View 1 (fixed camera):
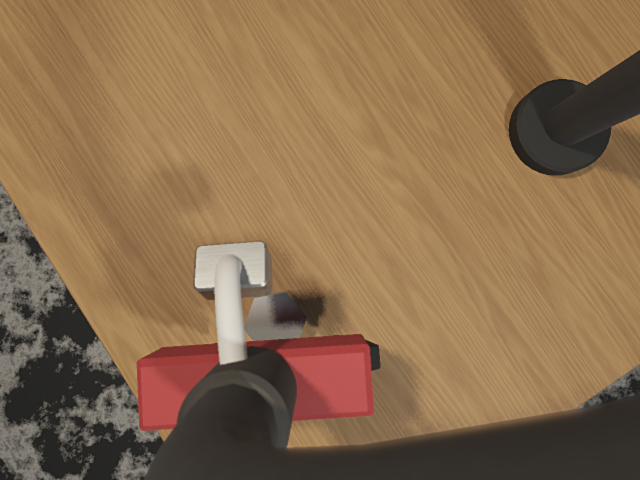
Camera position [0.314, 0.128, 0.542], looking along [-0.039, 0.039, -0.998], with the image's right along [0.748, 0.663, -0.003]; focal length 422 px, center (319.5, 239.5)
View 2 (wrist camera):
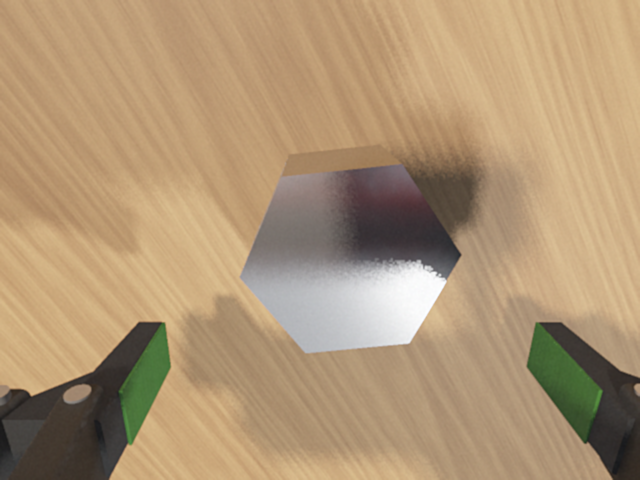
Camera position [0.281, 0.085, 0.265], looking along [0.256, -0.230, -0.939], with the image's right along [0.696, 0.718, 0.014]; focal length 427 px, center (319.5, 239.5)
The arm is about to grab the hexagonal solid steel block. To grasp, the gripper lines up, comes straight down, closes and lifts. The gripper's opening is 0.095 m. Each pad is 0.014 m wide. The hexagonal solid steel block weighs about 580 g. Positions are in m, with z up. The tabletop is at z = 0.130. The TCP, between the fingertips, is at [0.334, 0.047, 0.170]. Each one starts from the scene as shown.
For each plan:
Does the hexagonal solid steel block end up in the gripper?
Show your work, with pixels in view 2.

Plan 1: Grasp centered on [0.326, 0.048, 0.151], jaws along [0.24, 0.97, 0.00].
Open fingertips: [201, 360] and [478, 215]
Their height above the table: 0.021 m
Way in: clear.
The fingers overlap it by 0.013 m from their tips.
Width at the pads: 0.050 m
Once gripped, the pads press on it head-on.
Weight: about 580 g
Center of mass: [345, 242], 0.010 m horizontally from the middle of where it's gripped
The pads can hold that.
Answer: Yes

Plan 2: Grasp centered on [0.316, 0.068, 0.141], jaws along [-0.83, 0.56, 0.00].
Open fingertips: [326, 44] and [374, 344]
Their height above the table: 0.011 m
Way in: clear.
The fingers overlap it by 0.023 m from their tips.
Width at the pads: 0.049 m
Once gripped, the pads press on it head-on.
Weight: about 580 g
Center of mass: [345, 242], 0.004 m horizontally from the middle of where it's gripped
The pads can hold that.
Answer: Yes

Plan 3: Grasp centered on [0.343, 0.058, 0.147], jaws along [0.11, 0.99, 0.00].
Open fingertips: [273, 379] and [524, 211]
Their height above the table: 0.017 m
Way in: clear.
The fingers overlap it by 0.018 m from their tips.
They meet a corner or a slope.
That's too steep for friction to hold.
Answer: No

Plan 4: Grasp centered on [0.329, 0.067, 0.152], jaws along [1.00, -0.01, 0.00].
Open fingertips: [266, 138] and [483, 358]
Their height above the table: 0.022 m
Way in: clear.
The fingers overlap it by 0.013 m from their tips.
Width at the pads: 0.054 m
Once gripped, the pads press on it about 10° from head-on.
Weight: about 580 g
Center of mass: [345, 242], 0.006 m horizontally from the middle of where it's gripped
The pads can hold that.
Answer: Yes

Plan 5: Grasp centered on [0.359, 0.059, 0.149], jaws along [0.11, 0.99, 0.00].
Open fingertips: [307, 407] and [559, 246]
Their height above the table: 0.019 m
Way in: clear.
Between the pads: nothing. They close 0.004 m to the side of it.
Answer: No

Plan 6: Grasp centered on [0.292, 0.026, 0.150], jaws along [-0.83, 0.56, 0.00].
Open fingertips: [143, 92] and [235, 391]
Their height above the table: 0.020 m
Way in: clear.
Between the pads: nothing. They close 0.008 m to the side of it.
Answer: No

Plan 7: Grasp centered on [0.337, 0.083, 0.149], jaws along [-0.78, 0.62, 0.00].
Open fingertips: [444, 61] and [443, 371]
Their height above the table: 0.019 m
Way in: clear.
The fingers overlap it by 0.016 m from their tips.
They meet a corner or a slope.
That's too steep for friction to hold.
Answer: No

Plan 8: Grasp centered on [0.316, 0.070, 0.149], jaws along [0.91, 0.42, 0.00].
Open fingertips: [198, 157] and [506, 272]
Their height above the table: 0.019 m
Way in: clear.
The fingers overlap it by 0.015 m from their tips.
Width at the pads: 0.049 m
Once gripped, the pads press on it head-on.
Weight: about 580 g
Center of mass: [345, 242], 0.010 m horizontally from the middle of where it's gripped
The pads can hold that.
Answer: Yes
